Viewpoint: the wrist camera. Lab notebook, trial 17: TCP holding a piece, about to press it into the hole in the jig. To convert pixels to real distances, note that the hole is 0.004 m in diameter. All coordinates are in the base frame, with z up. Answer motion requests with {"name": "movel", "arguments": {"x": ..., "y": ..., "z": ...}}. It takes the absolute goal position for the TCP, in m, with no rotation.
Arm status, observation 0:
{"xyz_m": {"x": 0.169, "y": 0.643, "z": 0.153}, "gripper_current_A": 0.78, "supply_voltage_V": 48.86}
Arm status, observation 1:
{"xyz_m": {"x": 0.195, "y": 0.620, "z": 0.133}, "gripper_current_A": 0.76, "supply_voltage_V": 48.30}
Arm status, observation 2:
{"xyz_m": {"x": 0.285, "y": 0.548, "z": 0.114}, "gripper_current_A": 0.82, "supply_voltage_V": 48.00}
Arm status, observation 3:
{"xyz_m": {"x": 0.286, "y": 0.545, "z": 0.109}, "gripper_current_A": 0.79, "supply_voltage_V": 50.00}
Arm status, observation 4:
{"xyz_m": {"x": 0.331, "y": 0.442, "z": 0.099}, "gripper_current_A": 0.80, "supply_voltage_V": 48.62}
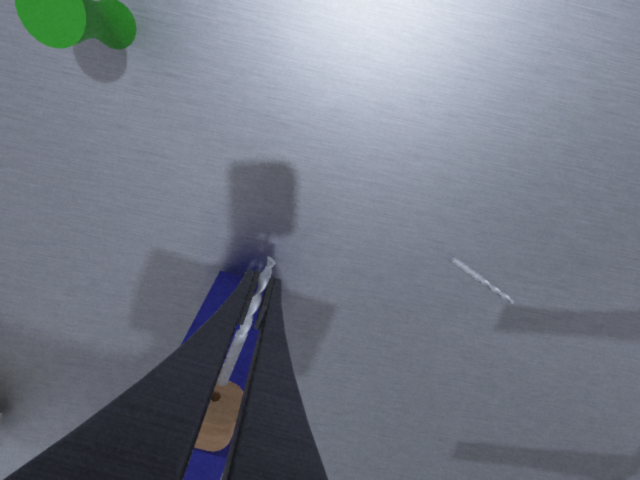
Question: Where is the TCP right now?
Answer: {"x": 0.331, "y": 0.442, "z": 0.099}
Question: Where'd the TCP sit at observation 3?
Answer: {"x": 0.286, "y": 0.545, "z": 0.109}
